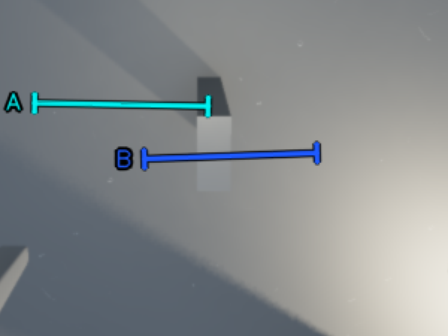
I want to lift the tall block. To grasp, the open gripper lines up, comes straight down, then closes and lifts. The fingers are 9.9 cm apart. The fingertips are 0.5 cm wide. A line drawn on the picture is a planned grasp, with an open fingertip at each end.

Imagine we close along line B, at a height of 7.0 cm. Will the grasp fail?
No
